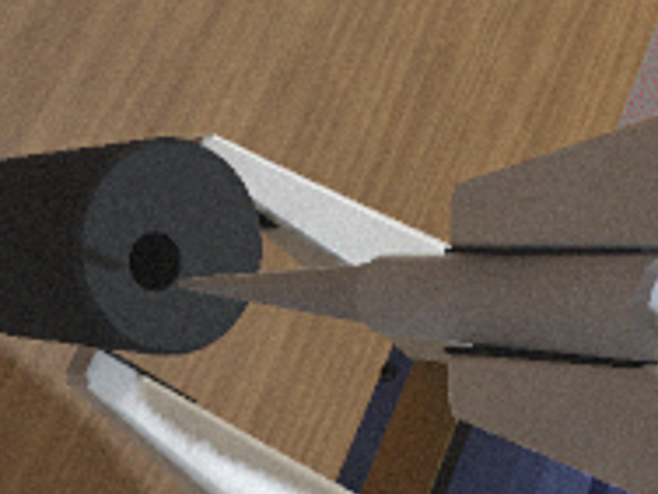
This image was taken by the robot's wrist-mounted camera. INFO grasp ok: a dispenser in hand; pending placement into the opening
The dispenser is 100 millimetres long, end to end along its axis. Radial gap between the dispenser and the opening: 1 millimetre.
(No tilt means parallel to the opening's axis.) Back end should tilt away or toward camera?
away

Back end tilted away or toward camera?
toward

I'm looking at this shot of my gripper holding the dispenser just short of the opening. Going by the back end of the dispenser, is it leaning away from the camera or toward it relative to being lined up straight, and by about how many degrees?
Toward the camera, 5°

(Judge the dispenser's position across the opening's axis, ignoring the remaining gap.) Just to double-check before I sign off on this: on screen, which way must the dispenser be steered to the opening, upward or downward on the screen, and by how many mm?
Upward, 3.5 mm
